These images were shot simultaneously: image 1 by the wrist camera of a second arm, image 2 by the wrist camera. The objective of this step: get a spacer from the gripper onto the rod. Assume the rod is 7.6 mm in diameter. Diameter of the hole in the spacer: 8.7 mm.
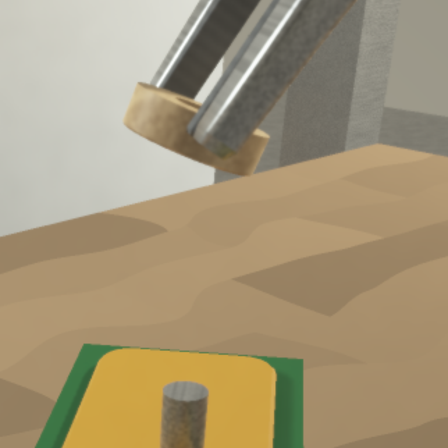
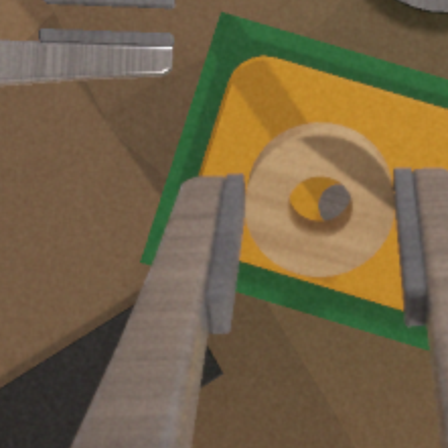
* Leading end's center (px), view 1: (186, 148)
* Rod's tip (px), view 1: (185, 390)
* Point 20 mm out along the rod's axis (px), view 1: (193, 274)
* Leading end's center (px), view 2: (320, 191)
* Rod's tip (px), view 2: (340, 205)
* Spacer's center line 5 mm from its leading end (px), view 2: (320, 205)
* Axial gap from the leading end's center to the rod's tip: 39.5 mm
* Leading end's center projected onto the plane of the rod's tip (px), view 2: (325, 189)
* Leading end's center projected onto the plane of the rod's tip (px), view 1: (171, 398)
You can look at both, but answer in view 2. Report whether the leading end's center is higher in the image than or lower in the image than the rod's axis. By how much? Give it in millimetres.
Higher, 2.7 mm
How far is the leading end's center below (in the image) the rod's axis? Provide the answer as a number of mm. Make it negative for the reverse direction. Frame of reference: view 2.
-2.7
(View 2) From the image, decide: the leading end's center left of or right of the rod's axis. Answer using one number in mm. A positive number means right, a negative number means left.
-2.5
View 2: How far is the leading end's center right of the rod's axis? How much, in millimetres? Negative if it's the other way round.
-2.5
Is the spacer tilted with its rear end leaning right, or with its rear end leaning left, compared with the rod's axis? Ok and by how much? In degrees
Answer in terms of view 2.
Right, 1°
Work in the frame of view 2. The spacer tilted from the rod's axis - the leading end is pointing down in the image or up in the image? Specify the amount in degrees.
Up, 21°
